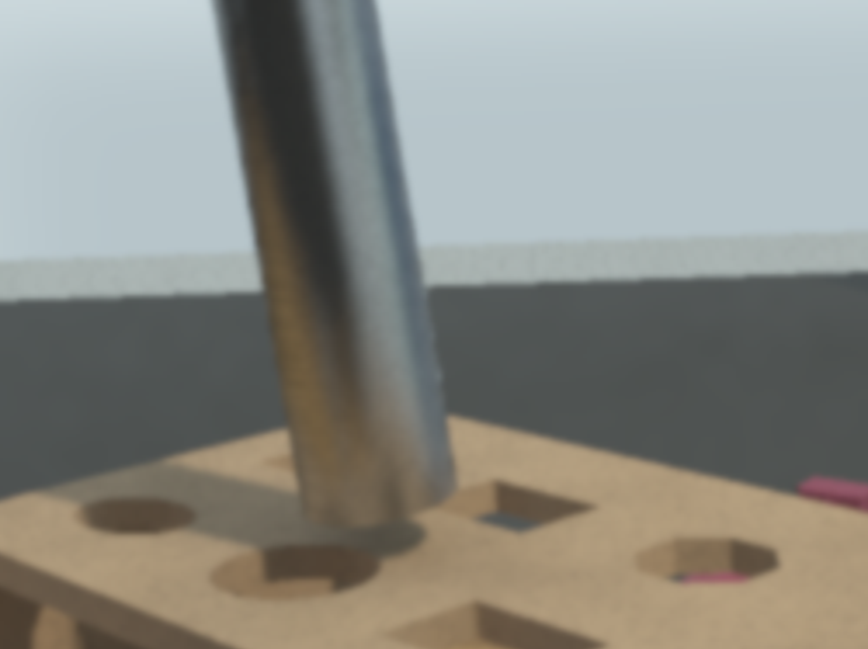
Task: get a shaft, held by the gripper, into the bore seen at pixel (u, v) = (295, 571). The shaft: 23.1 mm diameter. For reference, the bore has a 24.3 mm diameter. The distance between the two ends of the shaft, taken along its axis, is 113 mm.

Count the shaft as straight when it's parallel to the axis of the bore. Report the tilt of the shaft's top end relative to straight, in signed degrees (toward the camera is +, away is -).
+2°

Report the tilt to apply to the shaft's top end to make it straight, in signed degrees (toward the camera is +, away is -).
-2°

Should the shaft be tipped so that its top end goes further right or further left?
right

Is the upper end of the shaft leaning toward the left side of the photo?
Yes

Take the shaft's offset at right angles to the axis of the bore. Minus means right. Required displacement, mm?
12.6 mm

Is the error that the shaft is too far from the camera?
Yes

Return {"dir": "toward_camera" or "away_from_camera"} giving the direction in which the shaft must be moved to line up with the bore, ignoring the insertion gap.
{"dir": "toward_camera"}

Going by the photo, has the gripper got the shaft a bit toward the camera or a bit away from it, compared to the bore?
A bit away from the camera, 8.2 mm.
